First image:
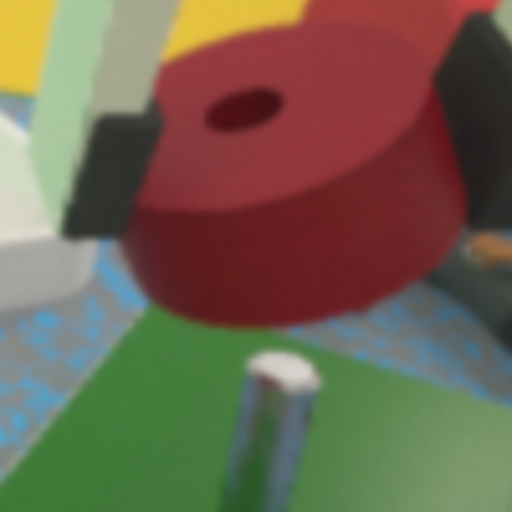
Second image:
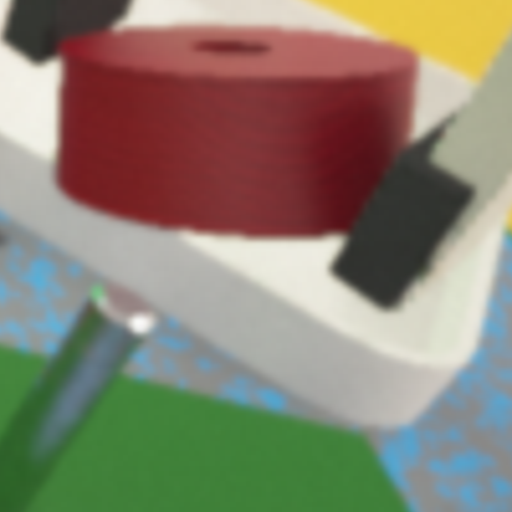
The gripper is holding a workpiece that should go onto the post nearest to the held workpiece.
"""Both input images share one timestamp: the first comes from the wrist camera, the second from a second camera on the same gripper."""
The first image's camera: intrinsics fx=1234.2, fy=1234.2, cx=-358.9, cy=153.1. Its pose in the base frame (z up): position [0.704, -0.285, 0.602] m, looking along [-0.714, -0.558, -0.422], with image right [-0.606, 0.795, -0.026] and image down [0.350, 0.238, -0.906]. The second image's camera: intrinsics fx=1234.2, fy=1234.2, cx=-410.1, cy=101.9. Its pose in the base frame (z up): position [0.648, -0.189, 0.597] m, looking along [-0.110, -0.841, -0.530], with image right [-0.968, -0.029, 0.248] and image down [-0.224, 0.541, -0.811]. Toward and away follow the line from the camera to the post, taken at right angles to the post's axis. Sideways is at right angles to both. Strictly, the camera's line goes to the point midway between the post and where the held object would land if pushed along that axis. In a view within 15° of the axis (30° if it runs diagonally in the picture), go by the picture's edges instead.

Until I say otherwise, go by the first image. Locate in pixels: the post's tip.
[285, 367]

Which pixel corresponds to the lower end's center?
[285, 227]

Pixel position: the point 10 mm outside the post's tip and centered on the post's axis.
[302, 292]

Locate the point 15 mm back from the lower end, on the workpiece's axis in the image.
[247, 121]

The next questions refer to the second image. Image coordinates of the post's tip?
[127, 300]

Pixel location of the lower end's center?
[219, 192]

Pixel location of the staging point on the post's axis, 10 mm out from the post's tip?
[169, 236]

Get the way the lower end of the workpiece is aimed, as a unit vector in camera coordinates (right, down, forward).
[0.04, 0.98, 0.20]

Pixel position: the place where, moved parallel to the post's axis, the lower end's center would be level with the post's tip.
[155, 288]

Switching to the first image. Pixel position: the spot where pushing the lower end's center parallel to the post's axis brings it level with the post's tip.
[261, 337]

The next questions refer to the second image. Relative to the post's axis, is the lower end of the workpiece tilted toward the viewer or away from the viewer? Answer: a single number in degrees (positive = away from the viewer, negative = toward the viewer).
-7.5

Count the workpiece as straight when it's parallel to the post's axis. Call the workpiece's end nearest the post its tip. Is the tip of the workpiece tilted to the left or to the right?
The tip is tilted to the right.

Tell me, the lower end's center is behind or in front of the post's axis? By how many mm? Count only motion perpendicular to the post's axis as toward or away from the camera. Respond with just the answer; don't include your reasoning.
behind, 5.9 mm

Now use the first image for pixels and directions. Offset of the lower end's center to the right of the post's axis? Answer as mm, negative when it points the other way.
-3.1

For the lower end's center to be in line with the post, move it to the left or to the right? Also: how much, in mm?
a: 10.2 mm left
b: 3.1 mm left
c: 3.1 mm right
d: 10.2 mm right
c
